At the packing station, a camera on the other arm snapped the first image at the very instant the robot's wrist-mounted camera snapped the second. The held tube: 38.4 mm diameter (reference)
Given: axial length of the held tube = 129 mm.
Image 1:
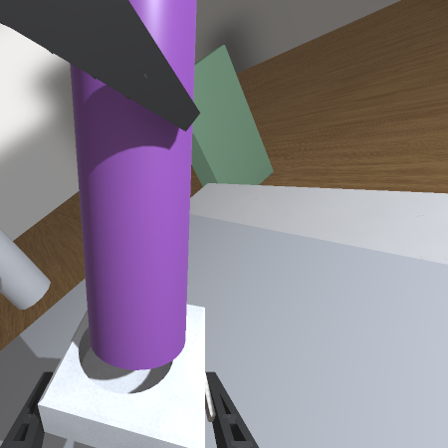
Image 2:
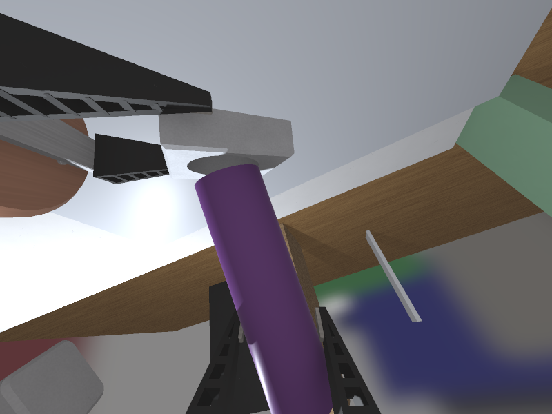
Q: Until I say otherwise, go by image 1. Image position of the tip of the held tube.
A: x=137, y=334
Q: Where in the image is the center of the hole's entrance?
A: x=126, y=346
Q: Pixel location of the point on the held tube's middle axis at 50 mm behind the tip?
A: x=134, y=213
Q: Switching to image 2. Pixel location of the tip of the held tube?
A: x=228, y=178
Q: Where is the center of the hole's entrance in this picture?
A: x=224, y=167
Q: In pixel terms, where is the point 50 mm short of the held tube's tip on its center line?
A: x=256, y=258
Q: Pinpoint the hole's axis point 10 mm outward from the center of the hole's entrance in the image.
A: x=226, y=184
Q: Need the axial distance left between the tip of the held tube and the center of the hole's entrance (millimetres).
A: 5.5 mm
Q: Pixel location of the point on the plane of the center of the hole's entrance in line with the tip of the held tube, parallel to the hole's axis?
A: x=227, y=169
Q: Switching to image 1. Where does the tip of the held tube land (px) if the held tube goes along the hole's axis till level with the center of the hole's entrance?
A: x=136, y=343
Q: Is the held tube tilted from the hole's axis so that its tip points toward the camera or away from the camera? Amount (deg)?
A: Toward, 14°
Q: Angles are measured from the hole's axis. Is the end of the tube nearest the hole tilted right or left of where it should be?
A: right
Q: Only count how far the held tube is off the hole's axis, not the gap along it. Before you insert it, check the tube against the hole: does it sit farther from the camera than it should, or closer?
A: Farther
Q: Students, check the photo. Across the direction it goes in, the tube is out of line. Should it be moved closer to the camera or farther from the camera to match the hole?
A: Closer
